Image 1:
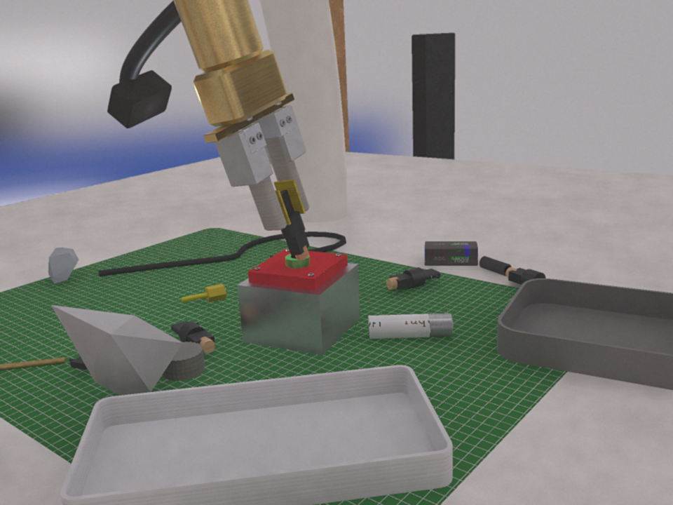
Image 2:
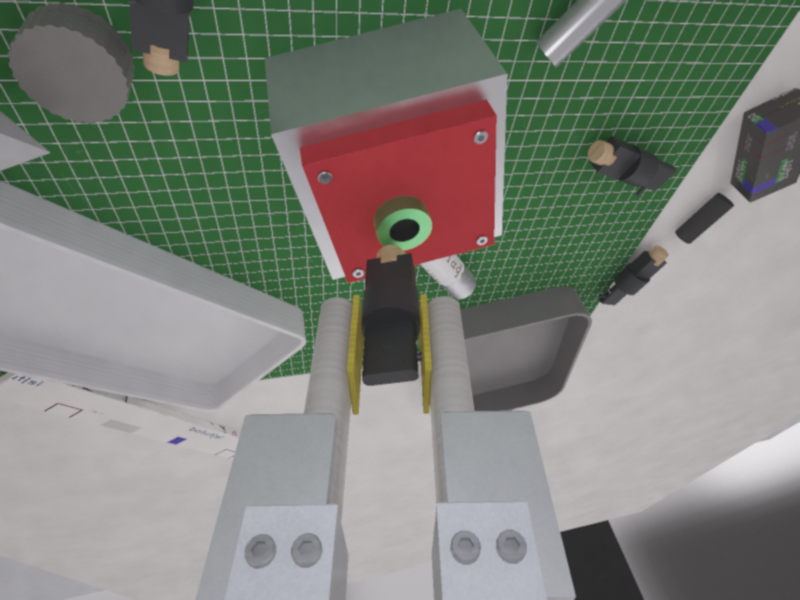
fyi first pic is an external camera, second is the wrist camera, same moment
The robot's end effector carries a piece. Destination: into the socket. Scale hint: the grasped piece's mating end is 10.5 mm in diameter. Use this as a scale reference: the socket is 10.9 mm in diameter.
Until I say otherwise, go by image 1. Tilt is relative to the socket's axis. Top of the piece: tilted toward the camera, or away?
Toward

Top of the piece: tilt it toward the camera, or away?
Away

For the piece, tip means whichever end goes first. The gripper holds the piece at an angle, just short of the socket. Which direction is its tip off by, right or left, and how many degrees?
Right, 14 degrees

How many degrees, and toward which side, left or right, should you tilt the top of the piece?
14 degrees, right

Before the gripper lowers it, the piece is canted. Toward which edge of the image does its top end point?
Left

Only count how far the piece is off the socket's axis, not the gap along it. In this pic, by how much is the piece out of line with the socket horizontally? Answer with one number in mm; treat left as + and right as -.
-4 mm

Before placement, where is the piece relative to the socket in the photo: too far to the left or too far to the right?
It's too far to the right.

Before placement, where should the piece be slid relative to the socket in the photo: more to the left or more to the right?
It should be slid more to the left.

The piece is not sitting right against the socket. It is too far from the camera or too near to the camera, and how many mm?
Too near to the camera, by 10 mm.

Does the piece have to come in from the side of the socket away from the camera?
No
